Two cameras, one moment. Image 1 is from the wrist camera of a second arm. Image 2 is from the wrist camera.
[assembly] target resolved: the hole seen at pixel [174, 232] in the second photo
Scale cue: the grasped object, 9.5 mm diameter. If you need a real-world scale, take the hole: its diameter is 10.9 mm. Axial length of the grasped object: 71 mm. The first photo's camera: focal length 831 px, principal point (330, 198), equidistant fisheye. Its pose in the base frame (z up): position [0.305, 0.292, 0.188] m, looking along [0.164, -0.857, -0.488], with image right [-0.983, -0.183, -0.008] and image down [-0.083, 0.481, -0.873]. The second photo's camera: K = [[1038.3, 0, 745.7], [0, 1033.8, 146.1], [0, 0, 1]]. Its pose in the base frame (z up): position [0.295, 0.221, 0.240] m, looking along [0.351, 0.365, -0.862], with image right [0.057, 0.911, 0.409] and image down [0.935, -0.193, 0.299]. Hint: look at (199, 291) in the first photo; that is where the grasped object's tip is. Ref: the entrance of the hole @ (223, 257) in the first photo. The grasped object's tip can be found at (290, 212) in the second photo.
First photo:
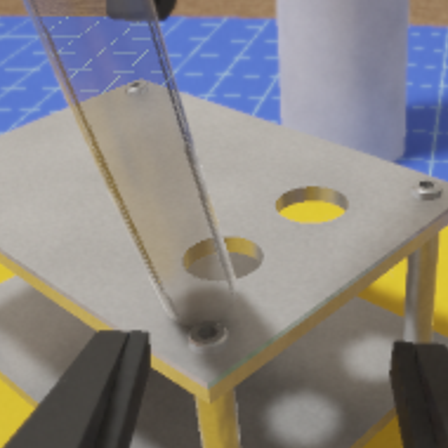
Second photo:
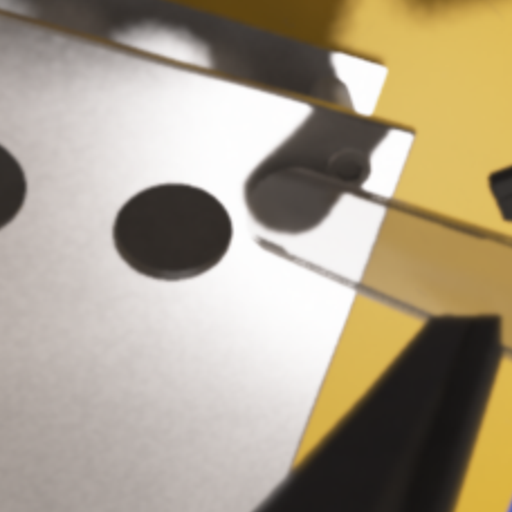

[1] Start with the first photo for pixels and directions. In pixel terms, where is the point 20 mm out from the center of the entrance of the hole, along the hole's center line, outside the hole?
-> (211, 120)

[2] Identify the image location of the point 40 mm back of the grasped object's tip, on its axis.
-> (111, 61)

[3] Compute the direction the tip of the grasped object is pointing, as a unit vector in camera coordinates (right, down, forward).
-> [0.06, 0.57, 0.82]

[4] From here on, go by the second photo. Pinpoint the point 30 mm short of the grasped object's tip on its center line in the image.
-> (464, 279)

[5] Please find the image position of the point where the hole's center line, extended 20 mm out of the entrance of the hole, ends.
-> (159, 319)

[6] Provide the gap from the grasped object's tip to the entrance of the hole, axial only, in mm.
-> 2.3 mm

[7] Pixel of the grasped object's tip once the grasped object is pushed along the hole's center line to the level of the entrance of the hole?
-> (289, 204)

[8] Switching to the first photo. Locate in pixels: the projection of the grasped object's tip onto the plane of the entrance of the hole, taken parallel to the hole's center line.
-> (201, 306)

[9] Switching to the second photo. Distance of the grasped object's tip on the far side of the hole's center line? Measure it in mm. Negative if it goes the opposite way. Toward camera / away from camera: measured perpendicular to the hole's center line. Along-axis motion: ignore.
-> -3.2

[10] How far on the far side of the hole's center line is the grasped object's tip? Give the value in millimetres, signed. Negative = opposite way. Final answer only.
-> -3.2

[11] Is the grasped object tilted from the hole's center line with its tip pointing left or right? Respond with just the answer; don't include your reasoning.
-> left

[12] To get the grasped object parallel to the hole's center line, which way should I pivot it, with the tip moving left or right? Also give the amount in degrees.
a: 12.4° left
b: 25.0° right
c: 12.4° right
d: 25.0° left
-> b

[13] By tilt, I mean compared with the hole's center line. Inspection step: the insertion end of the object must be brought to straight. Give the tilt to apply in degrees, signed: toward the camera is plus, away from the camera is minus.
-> 8.9°

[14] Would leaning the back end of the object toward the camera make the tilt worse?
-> Yes
